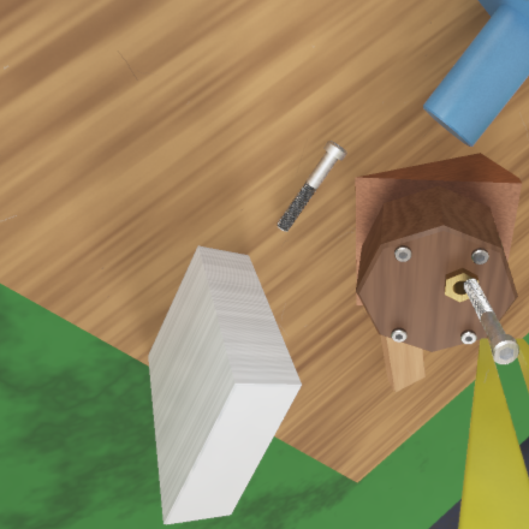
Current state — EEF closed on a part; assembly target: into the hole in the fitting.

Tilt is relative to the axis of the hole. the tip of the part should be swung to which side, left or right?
right
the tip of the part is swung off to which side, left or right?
left
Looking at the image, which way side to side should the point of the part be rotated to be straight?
Right
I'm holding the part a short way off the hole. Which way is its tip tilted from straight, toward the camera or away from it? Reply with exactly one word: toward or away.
away
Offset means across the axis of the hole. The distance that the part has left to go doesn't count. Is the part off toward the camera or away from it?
toward
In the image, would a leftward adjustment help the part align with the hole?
Yes
